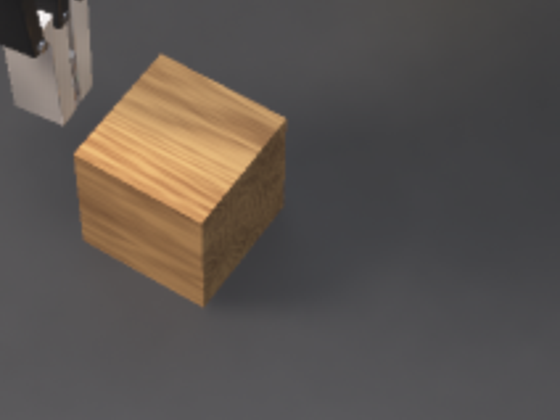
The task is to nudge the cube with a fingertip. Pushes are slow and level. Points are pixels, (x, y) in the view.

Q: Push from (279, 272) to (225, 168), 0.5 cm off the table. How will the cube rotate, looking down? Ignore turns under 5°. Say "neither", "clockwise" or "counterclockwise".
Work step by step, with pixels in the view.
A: In the view, it goes mostly up.
The center of mass is at (182, 180). Projected to the push's height, it's at (183, 215).
The push's line passes right of the center of mass.
Pushing up, right of the center of mass, turns it counterclockwise.
Answer: counterclockwise
